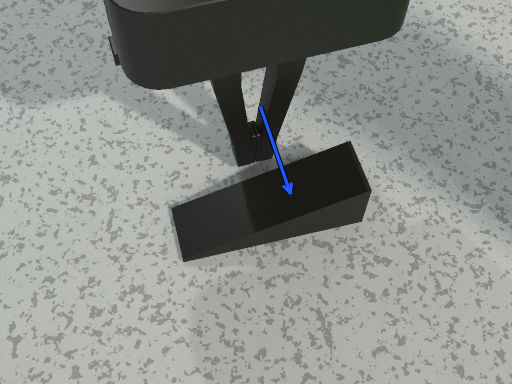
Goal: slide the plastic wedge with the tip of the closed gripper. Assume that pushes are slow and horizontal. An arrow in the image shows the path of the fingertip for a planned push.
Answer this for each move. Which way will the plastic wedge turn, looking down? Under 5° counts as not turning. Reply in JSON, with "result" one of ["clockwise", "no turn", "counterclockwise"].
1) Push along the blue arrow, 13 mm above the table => {"result": "no turn"}
